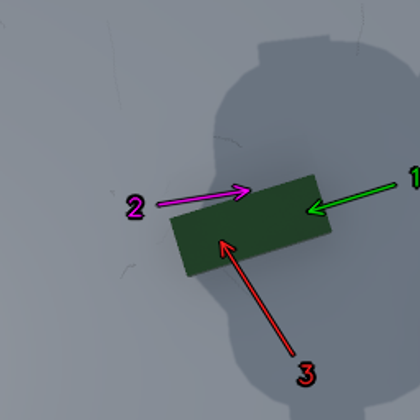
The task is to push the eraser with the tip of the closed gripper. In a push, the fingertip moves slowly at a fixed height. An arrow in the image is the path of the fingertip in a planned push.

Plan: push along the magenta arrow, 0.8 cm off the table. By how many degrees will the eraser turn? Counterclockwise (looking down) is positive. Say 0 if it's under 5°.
0
